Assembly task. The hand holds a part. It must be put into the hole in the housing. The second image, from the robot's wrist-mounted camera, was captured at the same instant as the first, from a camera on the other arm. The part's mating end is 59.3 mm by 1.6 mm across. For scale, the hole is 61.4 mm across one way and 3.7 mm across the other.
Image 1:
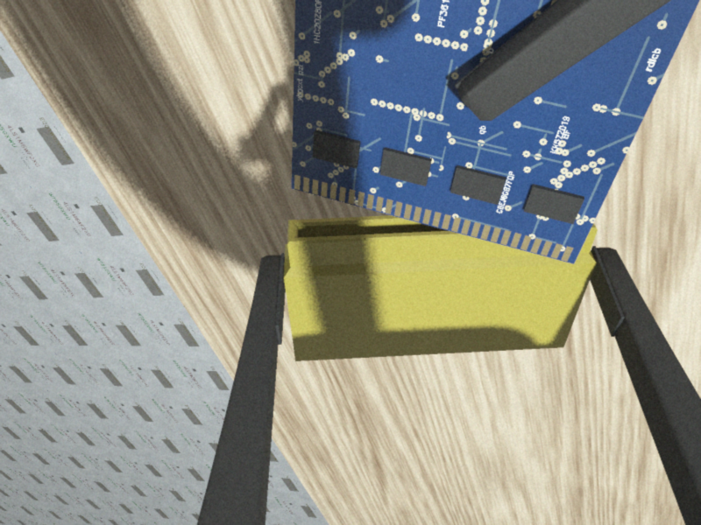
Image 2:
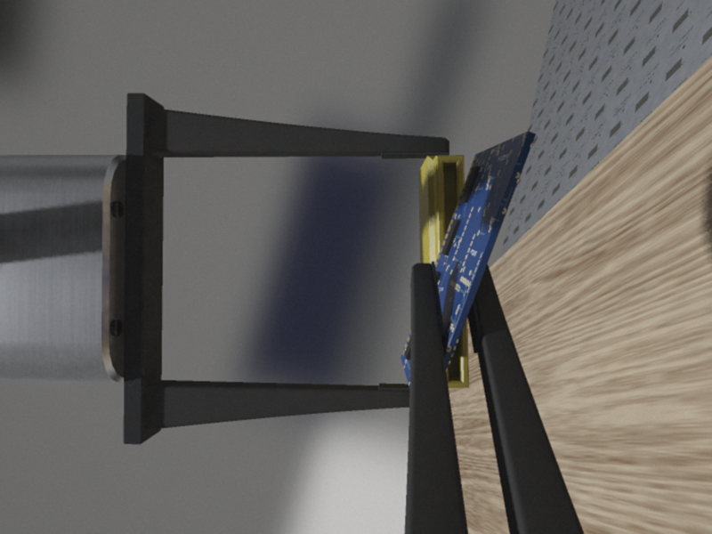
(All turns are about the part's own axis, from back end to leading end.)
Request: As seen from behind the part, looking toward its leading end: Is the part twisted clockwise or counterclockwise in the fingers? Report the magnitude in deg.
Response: 21° clockwise
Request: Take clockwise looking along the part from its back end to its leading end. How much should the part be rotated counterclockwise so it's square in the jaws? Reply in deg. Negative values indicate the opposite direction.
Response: +21
